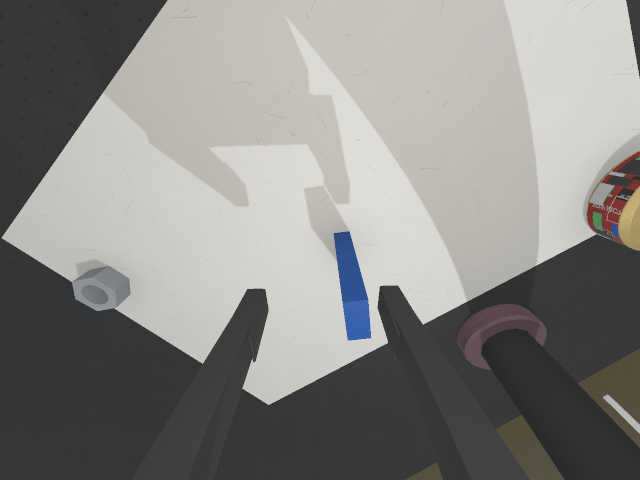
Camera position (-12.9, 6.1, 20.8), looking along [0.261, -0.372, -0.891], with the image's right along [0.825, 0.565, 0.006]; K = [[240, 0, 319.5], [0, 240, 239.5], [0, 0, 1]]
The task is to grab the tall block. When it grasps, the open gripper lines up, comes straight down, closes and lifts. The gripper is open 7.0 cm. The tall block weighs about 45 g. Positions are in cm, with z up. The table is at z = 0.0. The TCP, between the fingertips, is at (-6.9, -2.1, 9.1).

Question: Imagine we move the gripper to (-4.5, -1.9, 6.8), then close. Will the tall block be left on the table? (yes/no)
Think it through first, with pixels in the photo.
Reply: Open fingertips: (303, 291) and (398, 289)
Their height above the table: 6.8 cm
Way in: clear.
The fingers overlap it by 2.9 cm from their tips.
Width at the pads: 1.7 cm
Once gripped, the pads press on it head-on.
Weight: about 45 g
Center of mass: (348, 275), 0.1 cm horizontally from the middle of where it's gripped
The pads can hold that.
Answer: no

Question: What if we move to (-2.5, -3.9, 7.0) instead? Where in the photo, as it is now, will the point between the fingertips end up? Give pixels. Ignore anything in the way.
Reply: (355, 320)

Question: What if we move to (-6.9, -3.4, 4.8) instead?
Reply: (312, 273)
